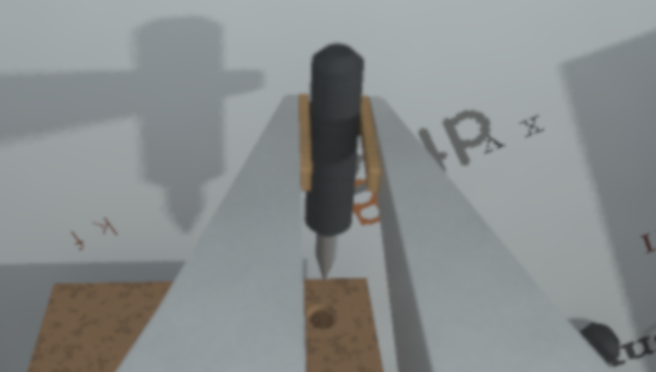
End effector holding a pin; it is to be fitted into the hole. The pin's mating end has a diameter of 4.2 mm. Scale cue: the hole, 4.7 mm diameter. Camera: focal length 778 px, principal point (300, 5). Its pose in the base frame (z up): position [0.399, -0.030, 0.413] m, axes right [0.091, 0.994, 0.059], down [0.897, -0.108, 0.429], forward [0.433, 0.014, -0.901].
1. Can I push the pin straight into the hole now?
Yes. It's lined up and straight, so push it straight in.

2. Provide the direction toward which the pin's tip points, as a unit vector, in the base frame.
[0.99, -0.12, 0.00]

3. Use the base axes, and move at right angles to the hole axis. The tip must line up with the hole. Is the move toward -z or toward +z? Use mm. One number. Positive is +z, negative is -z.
-0.1

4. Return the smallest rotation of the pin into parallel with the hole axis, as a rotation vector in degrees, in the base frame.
[0, 0, 0]
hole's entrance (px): (322, 316)
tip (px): (324, 279)
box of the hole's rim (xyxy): [310, 307, 333, 325]
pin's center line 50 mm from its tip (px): (338, 51)
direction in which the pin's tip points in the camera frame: [-0.03, 0.90, 0.43]
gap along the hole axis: 10.0 mm
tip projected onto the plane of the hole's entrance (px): (322, 316)
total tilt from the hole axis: 0°
